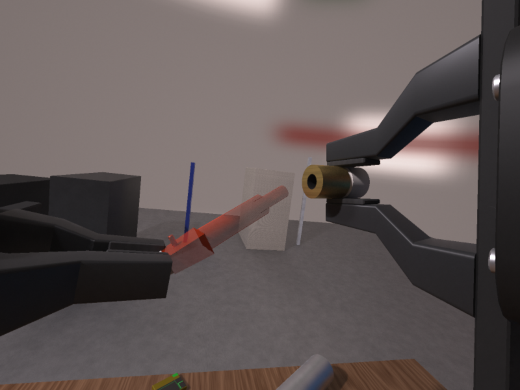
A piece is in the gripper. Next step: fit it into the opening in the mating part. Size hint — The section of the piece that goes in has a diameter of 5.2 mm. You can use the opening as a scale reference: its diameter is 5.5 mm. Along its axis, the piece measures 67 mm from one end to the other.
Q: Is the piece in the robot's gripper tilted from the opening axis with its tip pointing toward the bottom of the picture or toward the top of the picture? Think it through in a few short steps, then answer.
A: Tip at [284, 190]
30 mm back along its center line: [223, 227]
If it were straight, that would be at [213, 190]
The difference has a component of 37.0 px toward the bottom of the picture
At about 2.77 px/mm, that's 37.0 / 2.77 = 13.4 mm
Its back end leans asin(13.4 / 30) = 27° that way, so its tip points toward the top of the picture
Final answer: Up
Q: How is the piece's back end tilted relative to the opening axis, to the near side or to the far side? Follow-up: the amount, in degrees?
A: Near side, 5°
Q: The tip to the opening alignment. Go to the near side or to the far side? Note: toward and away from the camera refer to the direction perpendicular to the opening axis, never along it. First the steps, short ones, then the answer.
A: Tip at [284, 190], opening at [311, 181]
Gap along the axis ≈ 3.0 mm
Pushed straight in, it lands at [290, 190]
Its miss has a component of 21.0 px to the far side
Scale that way ≈ 1.48 px/mm
Offset = 21.0 / 1.48 = 14.2 mm
Final answer: Near side
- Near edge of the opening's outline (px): [316, 181]
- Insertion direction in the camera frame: [0.90, 0.00, 0.43]
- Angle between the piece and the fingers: 36°
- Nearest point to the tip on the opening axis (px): [305, 181]
